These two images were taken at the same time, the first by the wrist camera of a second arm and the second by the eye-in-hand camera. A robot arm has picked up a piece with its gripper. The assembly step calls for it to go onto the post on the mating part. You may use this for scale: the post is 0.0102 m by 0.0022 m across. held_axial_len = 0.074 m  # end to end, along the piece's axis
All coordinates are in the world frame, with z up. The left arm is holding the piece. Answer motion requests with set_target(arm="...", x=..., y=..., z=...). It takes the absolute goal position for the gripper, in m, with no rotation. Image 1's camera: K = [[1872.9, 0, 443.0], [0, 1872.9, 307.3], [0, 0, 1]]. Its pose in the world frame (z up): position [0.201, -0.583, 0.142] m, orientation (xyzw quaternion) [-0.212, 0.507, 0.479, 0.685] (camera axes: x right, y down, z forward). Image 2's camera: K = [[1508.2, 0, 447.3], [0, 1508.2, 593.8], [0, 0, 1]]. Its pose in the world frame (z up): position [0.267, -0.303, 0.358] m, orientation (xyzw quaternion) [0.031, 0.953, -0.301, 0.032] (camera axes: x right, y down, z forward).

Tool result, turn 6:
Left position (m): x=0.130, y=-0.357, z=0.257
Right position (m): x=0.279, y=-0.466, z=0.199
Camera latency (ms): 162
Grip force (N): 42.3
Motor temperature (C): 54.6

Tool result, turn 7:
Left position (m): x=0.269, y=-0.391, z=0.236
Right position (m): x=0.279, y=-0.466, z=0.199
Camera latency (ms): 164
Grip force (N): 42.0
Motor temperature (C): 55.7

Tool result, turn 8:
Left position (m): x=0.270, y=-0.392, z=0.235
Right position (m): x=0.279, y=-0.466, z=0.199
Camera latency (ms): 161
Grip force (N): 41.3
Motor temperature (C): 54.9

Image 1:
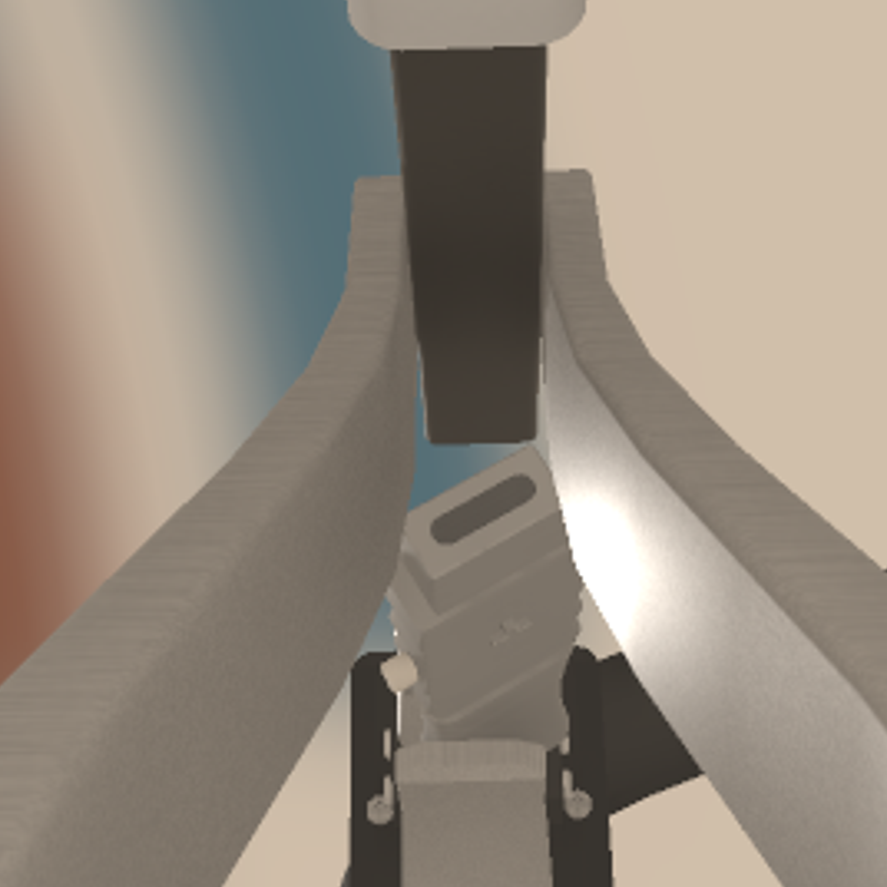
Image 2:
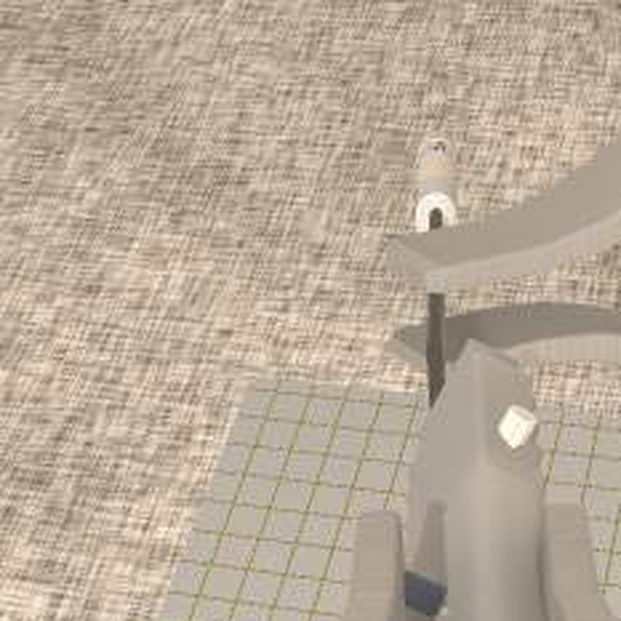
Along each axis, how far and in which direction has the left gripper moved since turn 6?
x=0.140, y=-0.035, z=-0.022
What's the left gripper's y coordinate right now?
-0.392
